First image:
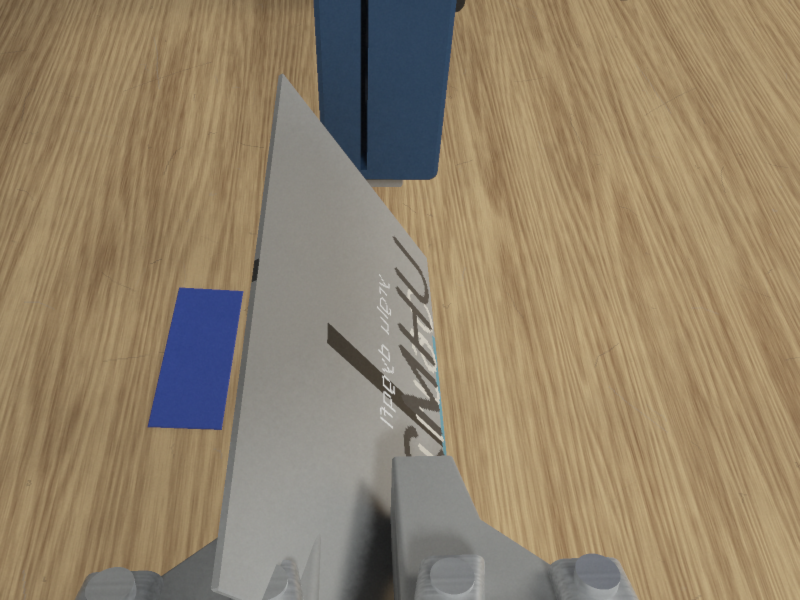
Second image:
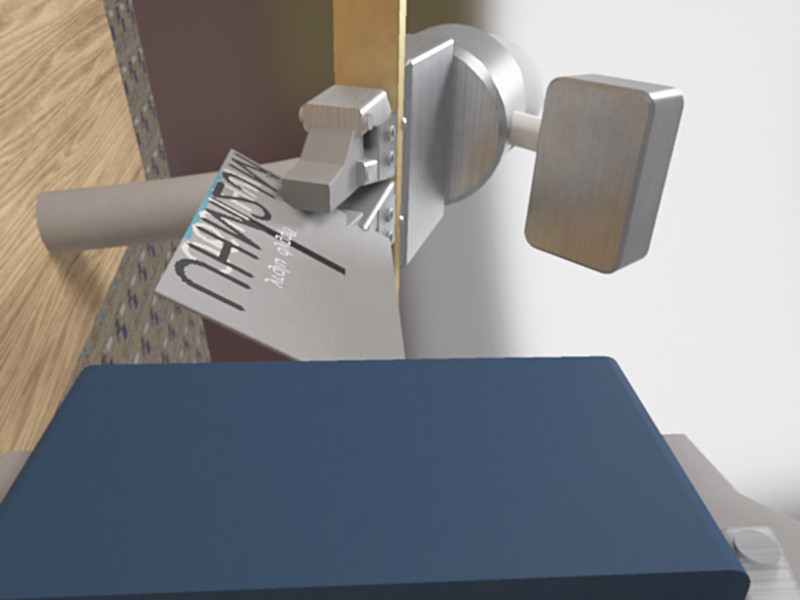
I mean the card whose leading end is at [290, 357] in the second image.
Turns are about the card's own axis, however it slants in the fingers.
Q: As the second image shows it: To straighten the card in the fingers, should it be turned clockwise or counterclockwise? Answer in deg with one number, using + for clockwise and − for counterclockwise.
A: -32
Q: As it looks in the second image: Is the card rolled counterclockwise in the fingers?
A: no
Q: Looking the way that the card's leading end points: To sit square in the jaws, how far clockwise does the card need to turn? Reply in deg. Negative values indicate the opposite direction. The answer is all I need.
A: 32
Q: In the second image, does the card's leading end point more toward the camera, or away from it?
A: toward
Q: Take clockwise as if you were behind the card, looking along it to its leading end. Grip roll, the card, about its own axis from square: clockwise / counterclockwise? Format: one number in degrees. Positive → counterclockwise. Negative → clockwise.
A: 32
